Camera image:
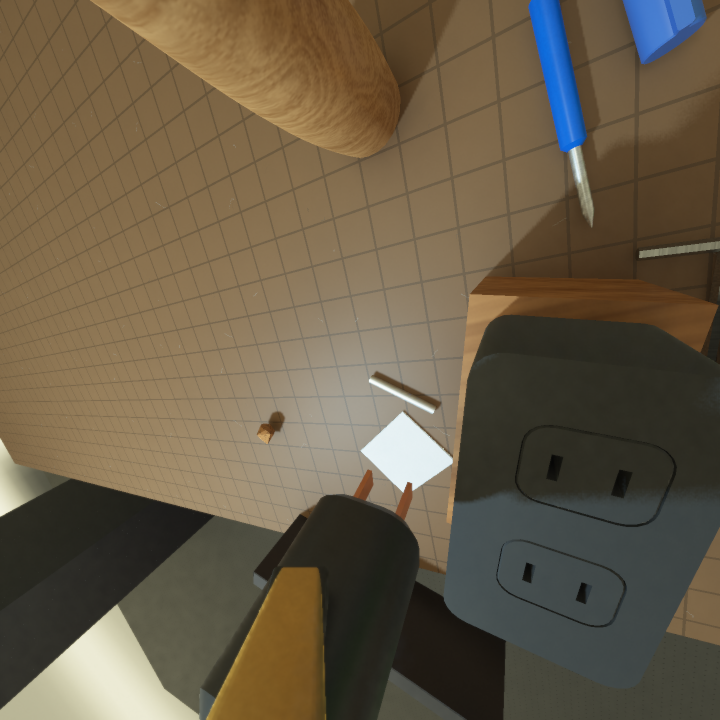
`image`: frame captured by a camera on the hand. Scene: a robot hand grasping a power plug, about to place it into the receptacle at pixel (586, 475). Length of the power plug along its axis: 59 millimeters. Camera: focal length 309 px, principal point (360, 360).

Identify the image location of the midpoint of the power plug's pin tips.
(390, 482)
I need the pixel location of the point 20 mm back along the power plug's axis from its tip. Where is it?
(363, 543)
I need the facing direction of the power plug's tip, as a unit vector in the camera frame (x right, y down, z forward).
[0.42, -0.47, 0.77]
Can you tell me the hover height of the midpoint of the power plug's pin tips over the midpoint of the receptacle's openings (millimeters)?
2.1
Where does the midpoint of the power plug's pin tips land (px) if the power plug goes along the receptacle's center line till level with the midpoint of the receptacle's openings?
(392, 477)
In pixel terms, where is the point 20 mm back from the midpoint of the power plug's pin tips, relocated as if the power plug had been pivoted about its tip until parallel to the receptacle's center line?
(362, 534)
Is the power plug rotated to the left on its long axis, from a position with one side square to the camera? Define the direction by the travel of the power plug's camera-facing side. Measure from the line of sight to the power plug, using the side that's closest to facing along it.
yes
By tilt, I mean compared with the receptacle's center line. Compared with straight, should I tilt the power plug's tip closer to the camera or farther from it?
Farther from the camera.
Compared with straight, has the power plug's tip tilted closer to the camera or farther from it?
Closer to the camera.
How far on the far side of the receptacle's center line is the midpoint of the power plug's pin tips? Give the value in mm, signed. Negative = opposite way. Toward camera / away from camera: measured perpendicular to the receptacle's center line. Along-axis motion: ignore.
+19.0
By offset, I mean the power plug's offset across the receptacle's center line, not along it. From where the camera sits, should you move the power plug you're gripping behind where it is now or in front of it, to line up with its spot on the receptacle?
In front
